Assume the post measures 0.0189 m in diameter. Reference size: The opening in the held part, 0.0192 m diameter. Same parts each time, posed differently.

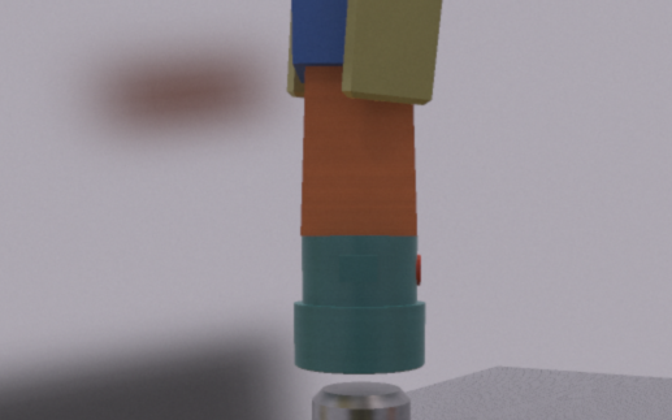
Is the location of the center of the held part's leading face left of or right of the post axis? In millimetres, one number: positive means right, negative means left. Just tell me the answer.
-0.3
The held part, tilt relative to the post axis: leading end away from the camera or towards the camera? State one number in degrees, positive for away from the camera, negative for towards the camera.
0
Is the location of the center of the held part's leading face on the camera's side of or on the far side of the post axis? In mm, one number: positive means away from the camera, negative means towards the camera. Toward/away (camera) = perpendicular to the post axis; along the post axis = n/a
+3.6
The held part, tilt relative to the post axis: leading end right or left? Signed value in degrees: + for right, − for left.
0
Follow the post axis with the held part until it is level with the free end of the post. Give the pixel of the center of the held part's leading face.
[359, 385]
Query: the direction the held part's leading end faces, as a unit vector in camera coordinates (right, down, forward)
[0.00, 0.98, 0.18]
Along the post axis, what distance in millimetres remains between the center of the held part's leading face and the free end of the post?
4.1 mm

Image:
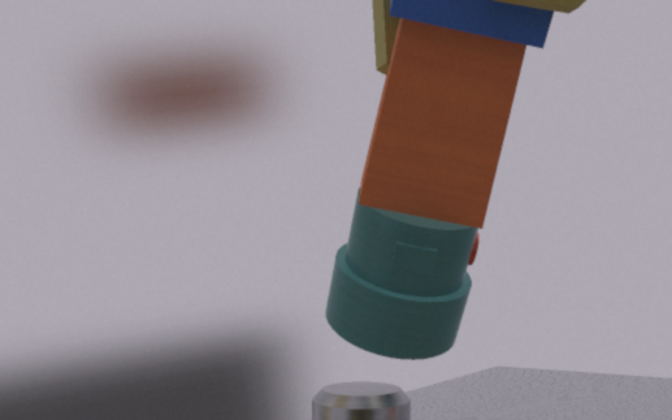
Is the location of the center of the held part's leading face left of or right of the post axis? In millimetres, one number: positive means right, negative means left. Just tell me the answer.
+5.5
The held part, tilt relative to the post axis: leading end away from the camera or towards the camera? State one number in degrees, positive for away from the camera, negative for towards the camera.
+23
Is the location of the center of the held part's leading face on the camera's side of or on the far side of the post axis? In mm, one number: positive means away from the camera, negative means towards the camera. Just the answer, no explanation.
+2.3
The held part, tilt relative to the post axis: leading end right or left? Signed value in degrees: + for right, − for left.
-11
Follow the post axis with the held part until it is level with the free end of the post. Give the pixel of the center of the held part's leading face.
[390, 386]
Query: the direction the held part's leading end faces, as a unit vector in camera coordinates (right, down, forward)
[-0.19, 0.82, 0.55]
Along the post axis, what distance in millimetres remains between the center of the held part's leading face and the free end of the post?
12.0 mm
